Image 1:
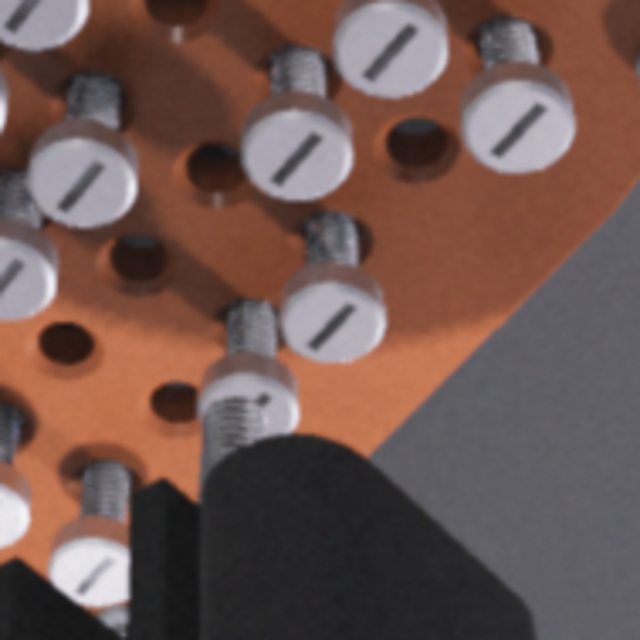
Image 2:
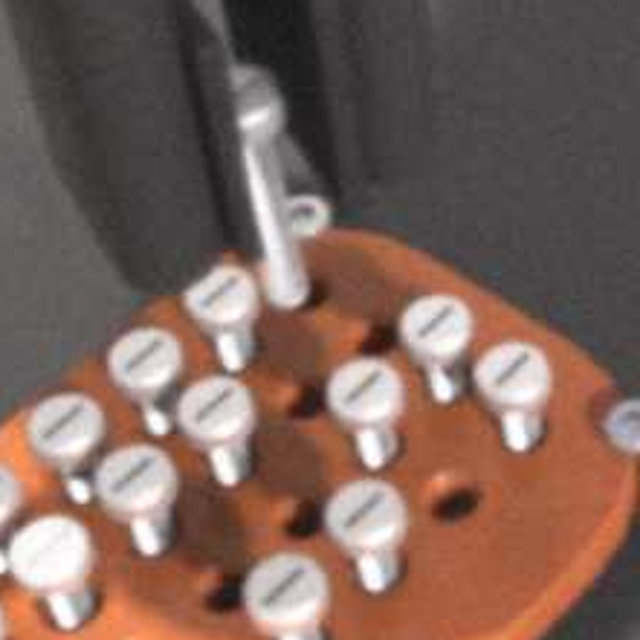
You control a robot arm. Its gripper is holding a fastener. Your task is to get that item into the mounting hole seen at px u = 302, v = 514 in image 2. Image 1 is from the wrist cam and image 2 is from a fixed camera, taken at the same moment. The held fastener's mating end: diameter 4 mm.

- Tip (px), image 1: (234, 417)
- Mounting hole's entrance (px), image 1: (215, 175)
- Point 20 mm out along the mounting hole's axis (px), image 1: (201, 352)
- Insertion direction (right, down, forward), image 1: [0.05, -0.55, 0.83]
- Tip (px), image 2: (287, 292)
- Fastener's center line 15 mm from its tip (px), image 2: (260, 183)
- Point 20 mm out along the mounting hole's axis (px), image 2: (269, 392)
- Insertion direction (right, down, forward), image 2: [0.04, 0.74, 0.67]
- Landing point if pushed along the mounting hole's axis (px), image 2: (335, 484)
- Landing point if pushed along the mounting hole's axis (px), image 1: (250, 133)

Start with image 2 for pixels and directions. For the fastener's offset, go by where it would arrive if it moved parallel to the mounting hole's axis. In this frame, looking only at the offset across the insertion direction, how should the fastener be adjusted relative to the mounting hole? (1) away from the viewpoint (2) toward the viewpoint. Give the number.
2

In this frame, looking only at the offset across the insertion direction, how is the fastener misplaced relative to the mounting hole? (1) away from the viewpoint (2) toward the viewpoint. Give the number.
1

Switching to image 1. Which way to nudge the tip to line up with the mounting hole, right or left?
Left

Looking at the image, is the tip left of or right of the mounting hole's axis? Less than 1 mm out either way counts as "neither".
Right
